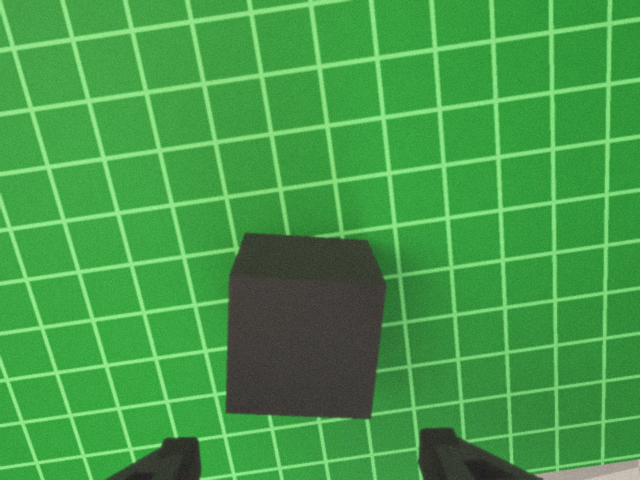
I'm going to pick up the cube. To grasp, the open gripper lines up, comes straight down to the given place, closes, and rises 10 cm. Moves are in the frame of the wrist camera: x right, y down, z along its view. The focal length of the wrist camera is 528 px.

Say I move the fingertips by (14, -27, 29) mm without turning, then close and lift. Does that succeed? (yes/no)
no

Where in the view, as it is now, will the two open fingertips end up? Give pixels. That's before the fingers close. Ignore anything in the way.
(284, 300) and (454, 295)

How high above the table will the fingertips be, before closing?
10 mm
